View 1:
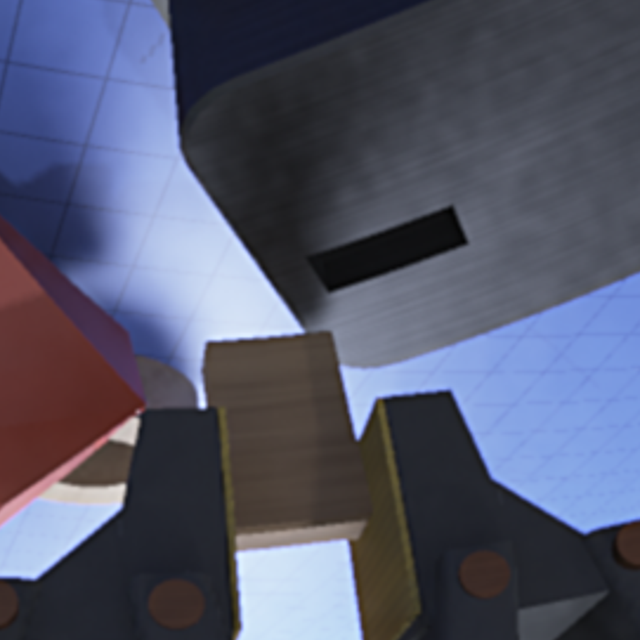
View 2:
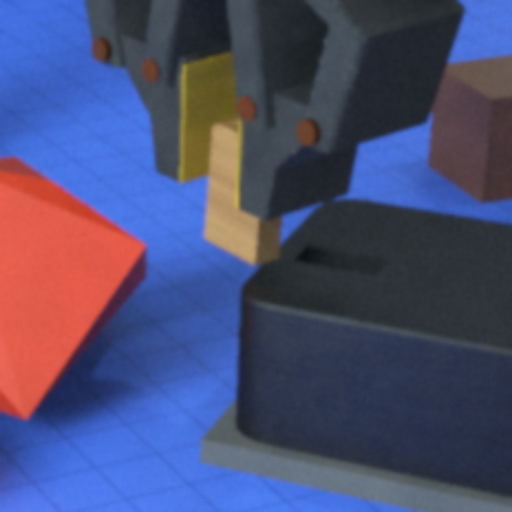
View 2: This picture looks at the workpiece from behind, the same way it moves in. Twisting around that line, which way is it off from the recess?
Clockwise.

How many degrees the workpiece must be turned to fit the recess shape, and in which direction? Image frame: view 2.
27.0° counterclockwise

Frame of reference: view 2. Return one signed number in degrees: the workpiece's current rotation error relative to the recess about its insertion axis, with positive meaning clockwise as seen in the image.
27.0

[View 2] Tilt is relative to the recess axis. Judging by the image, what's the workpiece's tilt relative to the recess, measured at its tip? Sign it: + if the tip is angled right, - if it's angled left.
-2.5°

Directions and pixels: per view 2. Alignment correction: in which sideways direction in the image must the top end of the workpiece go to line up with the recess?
Left

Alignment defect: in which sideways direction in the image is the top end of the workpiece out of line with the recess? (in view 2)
Right

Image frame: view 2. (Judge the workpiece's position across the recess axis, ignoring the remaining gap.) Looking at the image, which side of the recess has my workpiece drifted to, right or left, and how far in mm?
Left, 18.8 mm

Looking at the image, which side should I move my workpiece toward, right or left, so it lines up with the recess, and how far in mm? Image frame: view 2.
Right, 18.8 mm
